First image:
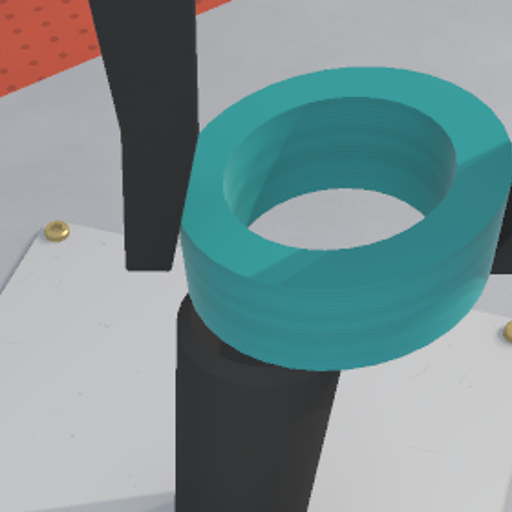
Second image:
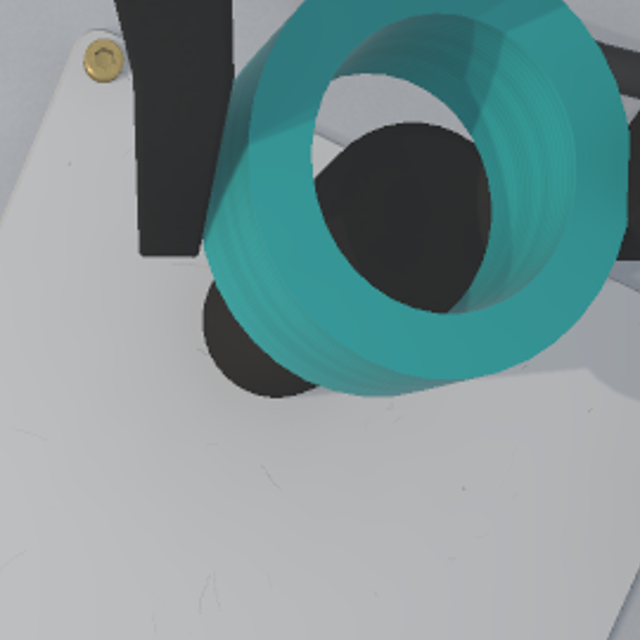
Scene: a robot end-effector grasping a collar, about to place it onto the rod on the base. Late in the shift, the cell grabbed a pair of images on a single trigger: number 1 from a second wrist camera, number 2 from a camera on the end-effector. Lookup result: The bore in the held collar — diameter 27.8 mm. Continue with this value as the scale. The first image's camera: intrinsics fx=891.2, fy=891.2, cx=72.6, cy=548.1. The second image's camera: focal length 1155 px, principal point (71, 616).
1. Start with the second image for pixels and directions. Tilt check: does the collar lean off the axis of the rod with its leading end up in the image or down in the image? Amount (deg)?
down, 0.8°
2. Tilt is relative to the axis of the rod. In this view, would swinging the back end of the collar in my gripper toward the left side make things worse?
No
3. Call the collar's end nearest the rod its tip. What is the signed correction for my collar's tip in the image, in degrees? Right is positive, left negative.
7.3°
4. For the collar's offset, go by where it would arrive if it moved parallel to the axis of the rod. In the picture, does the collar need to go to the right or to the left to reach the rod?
It needs to go to the right.
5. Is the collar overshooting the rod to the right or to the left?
left
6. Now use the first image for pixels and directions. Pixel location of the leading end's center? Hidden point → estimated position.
(332, 258)
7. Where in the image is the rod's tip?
(263, 311)
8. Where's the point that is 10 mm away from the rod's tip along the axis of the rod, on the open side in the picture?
(270, 258)
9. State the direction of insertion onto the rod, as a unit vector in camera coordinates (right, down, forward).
[0.09, 0.51, 0.86]
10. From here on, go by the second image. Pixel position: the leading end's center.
(375, 207)
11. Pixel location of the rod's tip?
(419, 230)
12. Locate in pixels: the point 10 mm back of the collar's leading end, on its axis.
(423, 179)
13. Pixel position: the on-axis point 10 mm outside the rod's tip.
(456, 207)
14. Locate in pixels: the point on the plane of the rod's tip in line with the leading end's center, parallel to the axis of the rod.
(347, 229)
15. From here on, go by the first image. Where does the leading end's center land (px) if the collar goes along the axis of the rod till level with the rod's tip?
(323, 307)
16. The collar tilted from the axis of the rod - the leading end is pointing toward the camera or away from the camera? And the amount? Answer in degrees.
away, 2.5°
